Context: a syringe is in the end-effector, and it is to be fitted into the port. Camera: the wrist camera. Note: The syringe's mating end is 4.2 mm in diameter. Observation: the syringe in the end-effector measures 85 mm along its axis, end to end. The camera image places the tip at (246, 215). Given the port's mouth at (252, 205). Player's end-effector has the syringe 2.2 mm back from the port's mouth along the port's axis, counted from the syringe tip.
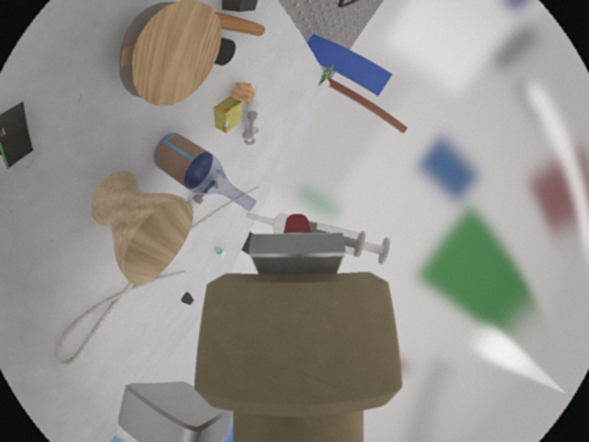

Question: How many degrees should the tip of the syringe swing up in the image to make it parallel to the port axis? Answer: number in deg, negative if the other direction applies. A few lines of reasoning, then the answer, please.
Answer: Tip at (246, 215)
50 mm back along its center line: (326, 236)
If it were straight, that would be at (314, 258)
The difference has a component of 24.3 px up in the image
At about 1.69 px/mm, that's 24.3 / 1.69 = 14.4 mm
Its rear end leans asin(14.4 / 50) = 17° that way, so its tip points down in the image
So: 17

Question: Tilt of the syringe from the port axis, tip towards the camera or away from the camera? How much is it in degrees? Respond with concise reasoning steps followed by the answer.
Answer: If it were straight, the syringe would be seen about 78° from end-on
It's seen about 65° from end-on
Its rear end leans 78 - 65 = 13° towards the camera, so its tip points away from the camera
So: 13 degrees away

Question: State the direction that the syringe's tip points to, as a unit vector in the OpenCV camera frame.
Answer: [-0.95, -0.24, 0.21]

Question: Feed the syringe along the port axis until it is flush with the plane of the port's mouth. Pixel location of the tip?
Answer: (243, 213)
